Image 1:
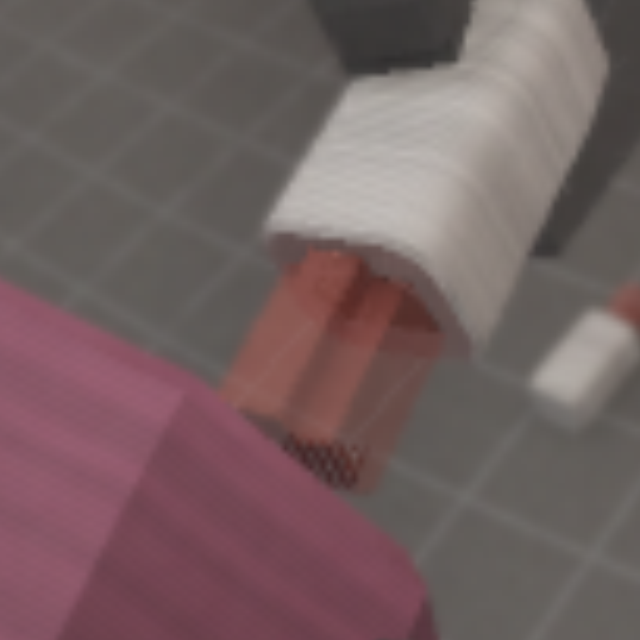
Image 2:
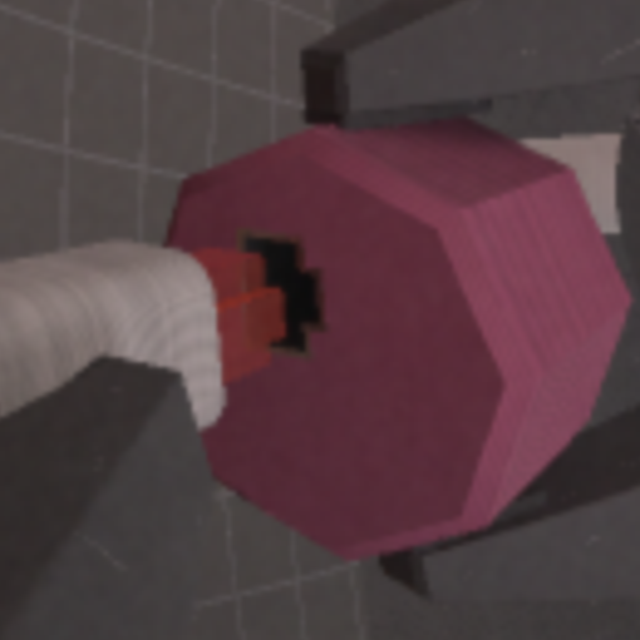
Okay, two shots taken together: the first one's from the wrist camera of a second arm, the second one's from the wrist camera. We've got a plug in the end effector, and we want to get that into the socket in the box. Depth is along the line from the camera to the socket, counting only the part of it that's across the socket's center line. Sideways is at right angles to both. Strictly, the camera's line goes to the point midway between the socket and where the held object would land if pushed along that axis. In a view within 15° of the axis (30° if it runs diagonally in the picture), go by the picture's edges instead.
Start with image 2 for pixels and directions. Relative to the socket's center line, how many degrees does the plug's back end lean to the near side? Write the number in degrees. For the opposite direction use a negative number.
0

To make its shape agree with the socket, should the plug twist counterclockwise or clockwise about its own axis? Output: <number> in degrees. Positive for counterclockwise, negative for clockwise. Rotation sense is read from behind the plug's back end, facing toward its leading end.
0
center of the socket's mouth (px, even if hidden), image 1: (247, 539)
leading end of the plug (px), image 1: (286, 459)
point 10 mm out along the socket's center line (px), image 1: (303, 424)
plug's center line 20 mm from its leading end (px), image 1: (394, 249)
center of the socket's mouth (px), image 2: (273, 293)
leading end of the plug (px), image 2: (240, 305)
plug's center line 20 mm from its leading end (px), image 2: (129, 343)
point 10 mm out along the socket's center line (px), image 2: (225, 310)
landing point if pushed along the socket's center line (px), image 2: (273, 293)
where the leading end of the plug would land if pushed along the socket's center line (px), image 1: (247, 539)
